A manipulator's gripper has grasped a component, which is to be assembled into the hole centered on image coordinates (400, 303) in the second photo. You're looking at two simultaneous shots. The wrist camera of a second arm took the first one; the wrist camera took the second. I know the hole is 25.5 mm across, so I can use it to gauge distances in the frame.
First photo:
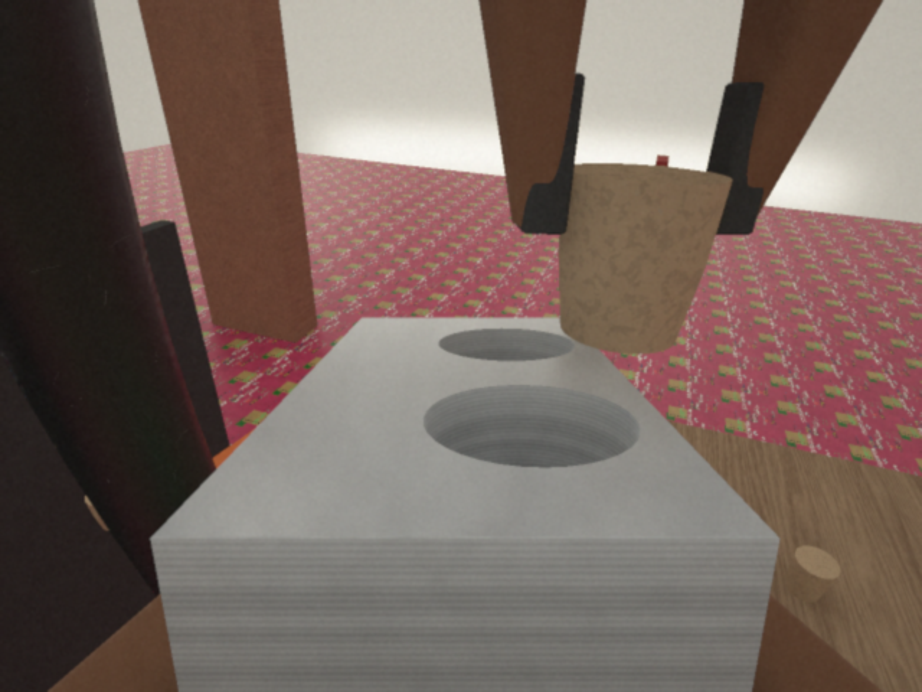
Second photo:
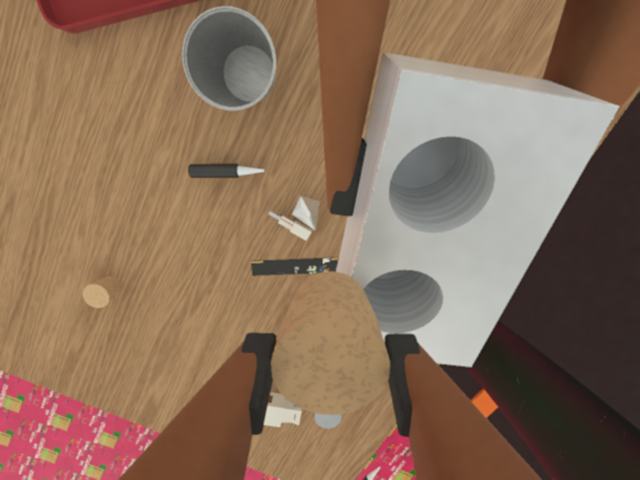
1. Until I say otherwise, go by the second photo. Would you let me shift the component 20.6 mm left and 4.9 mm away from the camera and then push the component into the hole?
No. That move goes the wrong way. Swing the component's rear end 11° away from the camera, pivoting on its leading end. Move the component 20.6 mm right and 4.9 mm away from the camera. Then slide it straight in.
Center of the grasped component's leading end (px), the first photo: (616, 329)
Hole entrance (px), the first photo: (506, 342)
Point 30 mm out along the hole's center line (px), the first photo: (509, 174)
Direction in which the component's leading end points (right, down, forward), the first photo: [-0.04, 0.89, 0.45]
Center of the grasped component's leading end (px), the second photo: (330, 304)
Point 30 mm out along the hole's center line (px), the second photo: (421, 389)
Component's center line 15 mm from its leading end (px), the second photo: (330, 334)
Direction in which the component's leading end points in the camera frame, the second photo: [0.02, -0.39, 0.92]
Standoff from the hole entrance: 2.2 mm
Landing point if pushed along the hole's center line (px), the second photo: (330, 299)
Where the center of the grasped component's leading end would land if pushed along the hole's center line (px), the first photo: (615, 340)
